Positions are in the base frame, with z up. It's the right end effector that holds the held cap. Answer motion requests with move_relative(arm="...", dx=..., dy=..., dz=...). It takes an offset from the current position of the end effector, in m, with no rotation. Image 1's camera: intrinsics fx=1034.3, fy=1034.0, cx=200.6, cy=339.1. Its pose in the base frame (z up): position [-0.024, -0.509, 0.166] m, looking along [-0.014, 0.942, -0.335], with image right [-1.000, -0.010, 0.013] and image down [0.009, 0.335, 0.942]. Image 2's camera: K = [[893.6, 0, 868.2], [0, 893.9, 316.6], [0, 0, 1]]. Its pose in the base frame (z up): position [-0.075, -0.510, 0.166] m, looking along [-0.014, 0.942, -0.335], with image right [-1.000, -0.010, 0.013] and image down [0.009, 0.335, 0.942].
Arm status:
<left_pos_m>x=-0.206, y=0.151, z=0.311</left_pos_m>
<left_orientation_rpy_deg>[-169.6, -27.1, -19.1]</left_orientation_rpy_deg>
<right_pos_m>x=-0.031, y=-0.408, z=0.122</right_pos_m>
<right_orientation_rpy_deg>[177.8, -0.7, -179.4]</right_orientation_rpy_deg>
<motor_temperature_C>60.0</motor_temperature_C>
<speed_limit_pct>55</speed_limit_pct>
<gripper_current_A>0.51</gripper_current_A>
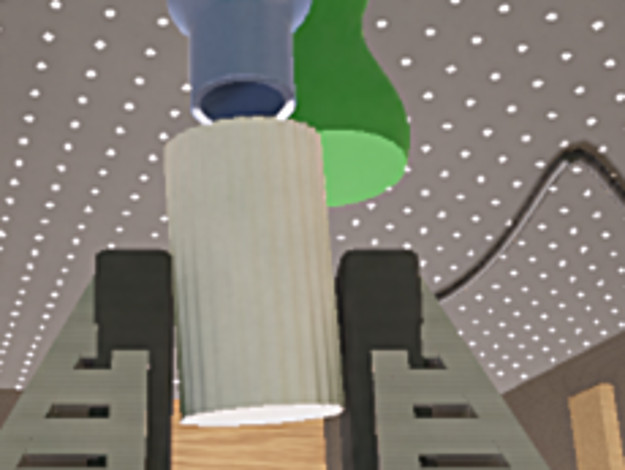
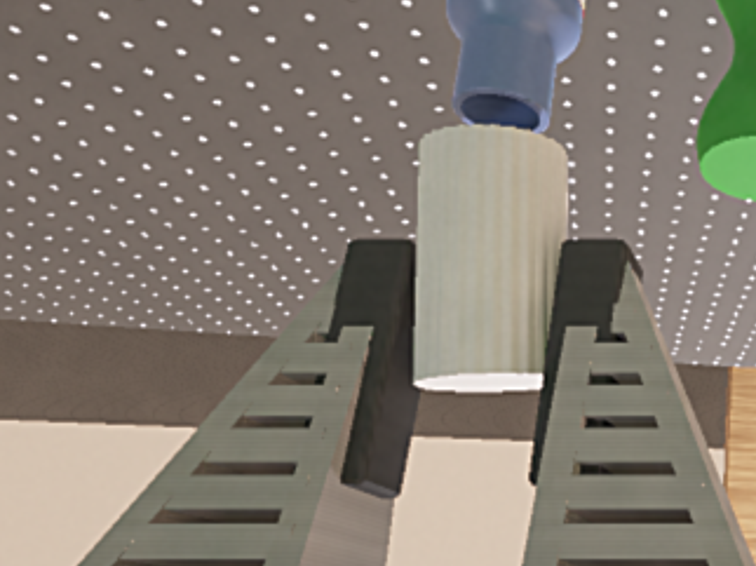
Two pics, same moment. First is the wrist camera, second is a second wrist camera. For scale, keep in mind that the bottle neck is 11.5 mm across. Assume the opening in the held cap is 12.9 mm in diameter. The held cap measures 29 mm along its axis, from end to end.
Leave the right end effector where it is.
move_relative(arm="right", dx=0.000, dy=0.000, dz=0.000)
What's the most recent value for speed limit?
55%
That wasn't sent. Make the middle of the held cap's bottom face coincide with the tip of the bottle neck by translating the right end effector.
move_relative(arm="right", dx=0.000, dy=0.000, dz=-0.005)
